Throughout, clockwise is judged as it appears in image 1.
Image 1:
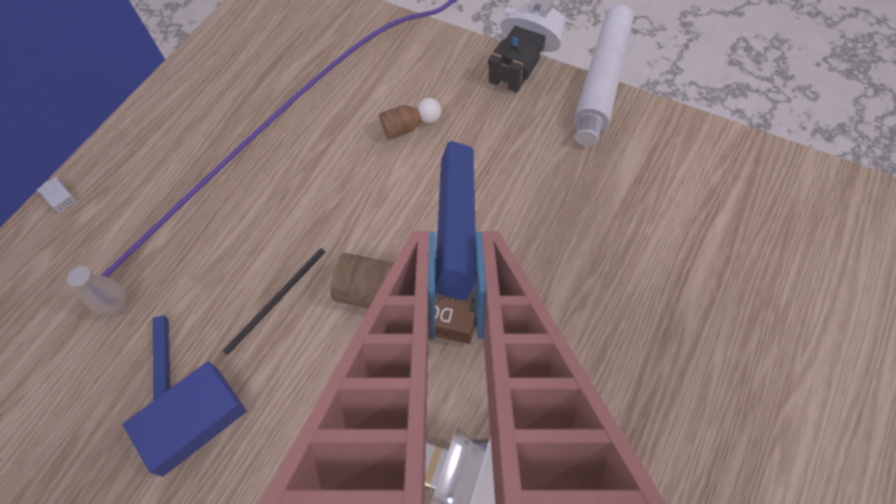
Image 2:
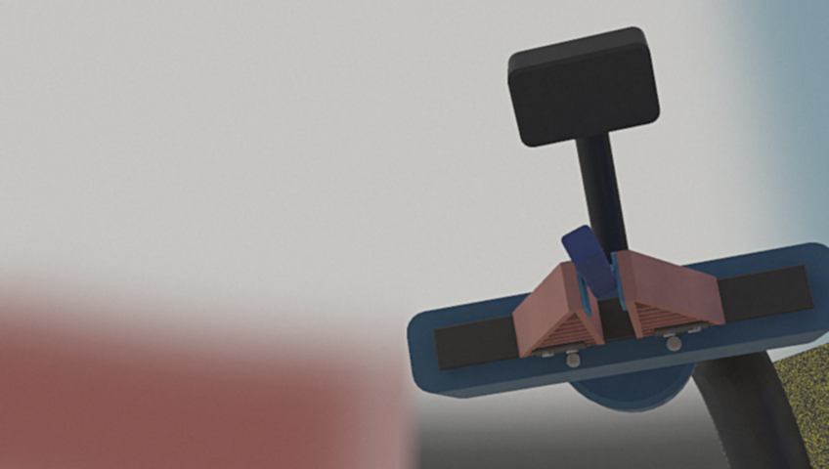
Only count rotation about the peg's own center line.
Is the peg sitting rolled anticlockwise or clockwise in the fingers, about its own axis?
clockwise
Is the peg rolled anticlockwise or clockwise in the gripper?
clockwise
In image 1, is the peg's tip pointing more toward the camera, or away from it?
away
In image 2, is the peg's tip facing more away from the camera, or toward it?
toward
